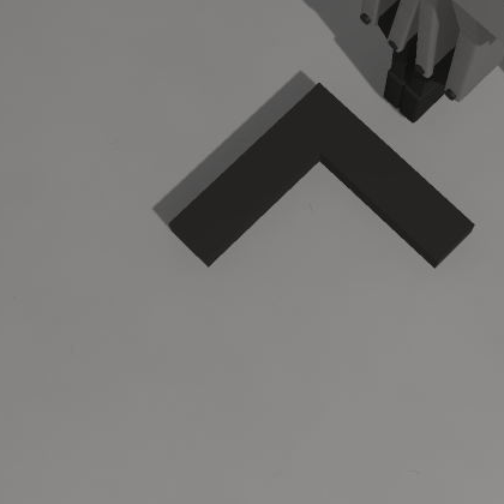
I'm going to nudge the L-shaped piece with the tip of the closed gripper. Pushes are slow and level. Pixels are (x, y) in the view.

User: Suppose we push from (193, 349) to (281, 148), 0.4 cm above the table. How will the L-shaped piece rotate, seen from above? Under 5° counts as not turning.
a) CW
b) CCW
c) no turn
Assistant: a
